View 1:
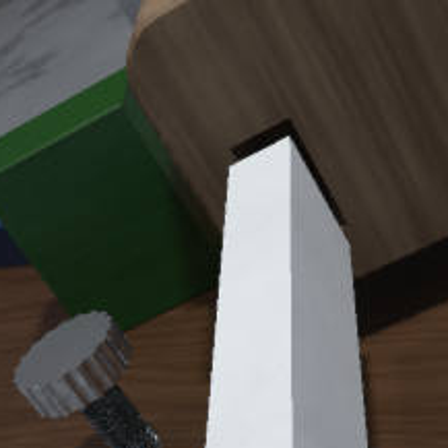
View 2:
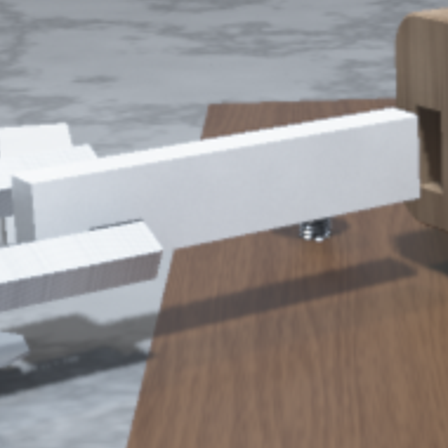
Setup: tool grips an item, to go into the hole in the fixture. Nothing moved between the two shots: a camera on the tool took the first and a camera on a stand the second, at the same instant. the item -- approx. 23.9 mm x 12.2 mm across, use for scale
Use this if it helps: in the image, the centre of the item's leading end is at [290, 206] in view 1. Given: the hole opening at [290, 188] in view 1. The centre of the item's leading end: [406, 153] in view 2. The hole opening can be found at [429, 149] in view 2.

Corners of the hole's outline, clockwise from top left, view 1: [229, 148], [289, 117], [349, 226], [291, 253]
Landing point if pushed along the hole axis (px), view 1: [290, 187]
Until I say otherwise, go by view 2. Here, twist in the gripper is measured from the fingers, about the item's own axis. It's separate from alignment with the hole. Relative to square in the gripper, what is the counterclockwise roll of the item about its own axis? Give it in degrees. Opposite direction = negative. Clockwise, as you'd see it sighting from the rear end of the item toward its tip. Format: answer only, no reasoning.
28
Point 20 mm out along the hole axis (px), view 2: [370, 159]
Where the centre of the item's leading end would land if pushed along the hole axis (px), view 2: [429, 148]
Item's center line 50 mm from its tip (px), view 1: [292, 355]
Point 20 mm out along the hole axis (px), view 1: [290, 237]
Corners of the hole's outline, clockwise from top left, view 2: [415, 104], [441, 111], [442, 194], [417, 185]
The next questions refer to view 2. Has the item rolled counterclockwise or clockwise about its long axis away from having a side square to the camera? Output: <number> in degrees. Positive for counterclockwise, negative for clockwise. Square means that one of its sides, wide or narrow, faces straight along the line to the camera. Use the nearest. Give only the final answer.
-16
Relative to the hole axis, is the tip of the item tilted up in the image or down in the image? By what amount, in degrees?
0 degrees
